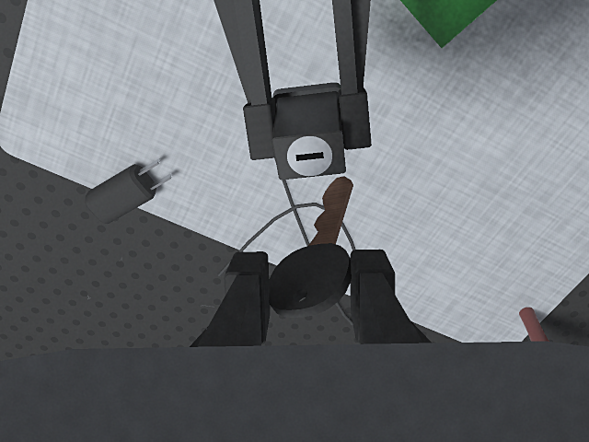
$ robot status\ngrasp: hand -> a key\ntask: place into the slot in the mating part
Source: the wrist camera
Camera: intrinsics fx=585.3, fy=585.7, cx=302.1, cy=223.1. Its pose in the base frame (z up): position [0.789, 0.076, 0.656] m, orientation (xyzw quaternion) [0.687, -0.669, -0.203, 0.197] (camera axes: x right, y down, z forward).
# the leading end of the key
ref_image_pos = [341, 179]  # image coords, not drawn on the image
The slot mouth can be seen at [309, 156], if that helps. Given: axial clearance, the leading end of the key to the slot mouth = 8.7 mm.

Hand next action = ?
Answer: Tilt the key's rear end 15° right and 8° towards the camera, pivoting on its leading end. Turn it 17° clockwise, as seen from its rear end. Shift the key 9.8 mm left and 3.8 mm towards the camera. Then guide it straight in.
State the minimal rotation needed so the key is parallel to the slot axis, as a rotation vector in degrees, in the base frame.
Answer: [14, 9, 1]
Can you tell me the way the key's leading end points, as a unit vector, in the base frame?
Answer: [0.19, -0.23, -0.95]
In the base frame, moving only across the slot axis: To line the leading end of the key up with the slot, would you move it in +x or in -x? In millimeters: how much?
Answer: +x, 2.9 mm
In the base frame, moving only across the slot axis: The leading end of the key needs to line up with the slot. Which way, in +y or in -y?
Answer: +y
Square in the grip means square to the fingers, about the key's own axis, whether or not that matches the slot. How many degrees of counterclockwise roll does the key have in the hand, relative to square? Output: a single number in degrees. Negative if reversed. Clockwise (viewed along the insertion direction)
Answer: 24
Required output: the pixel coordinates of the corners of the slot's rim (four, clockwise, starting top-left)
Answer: [295, 154], [323, 151], [323, 158], [296, 161]
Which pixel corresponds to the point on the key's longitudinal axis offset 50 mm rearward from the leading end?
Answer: [301, 302]
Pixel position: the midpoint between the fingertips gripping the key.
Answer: [309, 283]
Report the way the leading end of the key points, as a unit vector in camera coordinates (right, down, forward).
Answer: [0.25, -0.67, 0.69]
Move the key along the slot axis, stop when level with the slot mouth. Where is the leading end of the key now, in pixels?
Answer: [340, 165]
